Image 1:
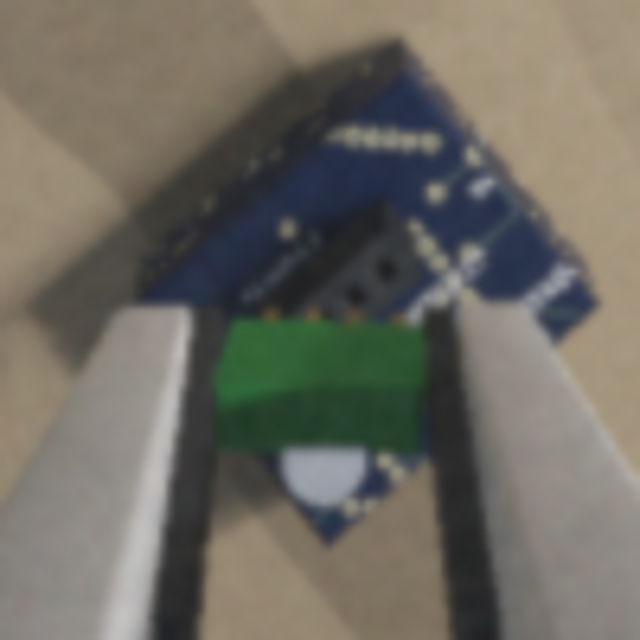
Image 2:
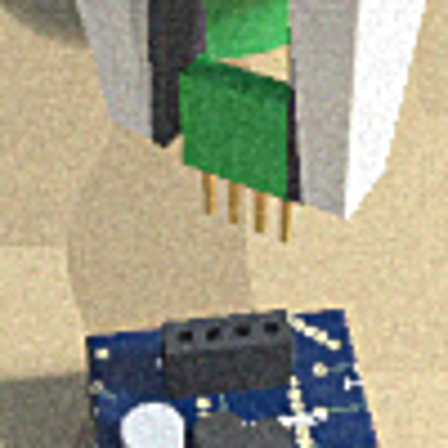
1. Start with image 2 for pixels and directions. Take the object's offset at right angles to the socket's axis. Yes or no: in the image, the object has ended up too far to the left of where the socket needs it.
No

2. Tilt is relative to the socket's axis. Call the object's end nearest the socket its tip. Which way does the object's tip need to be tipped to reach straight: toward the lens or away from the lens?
Away from the lens, by 7°.

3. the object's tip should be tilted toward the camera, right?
no

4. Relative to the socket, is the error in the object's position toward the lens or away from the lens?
Away from the lens

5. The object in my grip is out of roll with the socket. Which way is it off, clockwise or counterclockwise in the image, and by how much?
Clockwise, by 39°.

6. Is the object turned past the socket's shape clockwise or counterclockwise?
clockwise
